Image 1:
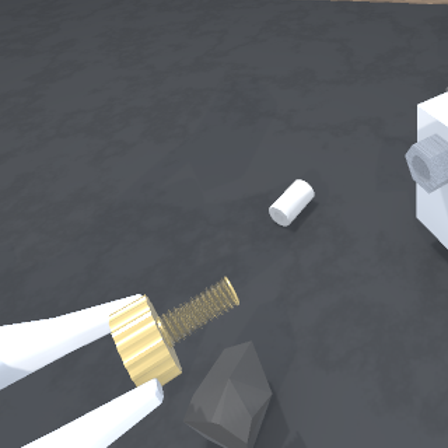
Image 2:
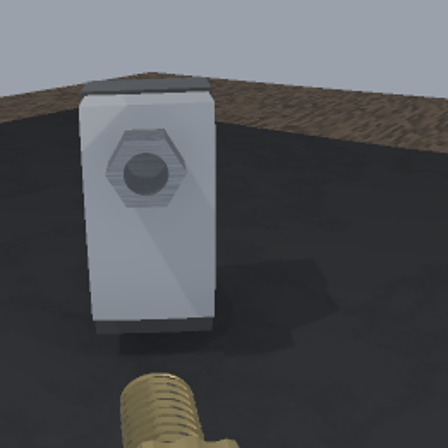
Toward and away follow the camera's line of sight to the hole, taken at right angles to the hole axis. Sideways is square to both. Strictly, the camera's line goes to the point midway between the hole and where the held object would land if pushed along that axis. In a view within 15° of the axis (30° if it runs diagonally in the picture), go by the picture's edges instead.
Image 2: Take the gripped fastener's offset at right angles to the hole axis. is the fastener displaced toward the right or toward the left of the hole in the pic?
toward the right
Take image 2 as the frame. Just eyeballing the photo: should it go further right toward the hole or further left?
It should go further left.
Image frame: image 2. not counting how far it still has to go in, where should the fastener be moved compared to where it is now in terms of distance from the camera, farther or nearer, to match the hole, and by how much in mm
nearer, 10 mm
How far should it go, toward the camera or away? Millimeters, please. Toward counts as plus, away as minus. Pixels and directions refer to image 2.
+10 mm
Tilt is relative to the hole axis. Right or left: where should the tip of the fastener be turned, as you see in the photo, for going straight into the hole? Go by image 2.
right
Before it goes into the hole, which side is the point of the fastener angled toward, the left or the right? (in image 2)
It's angled toward the left.
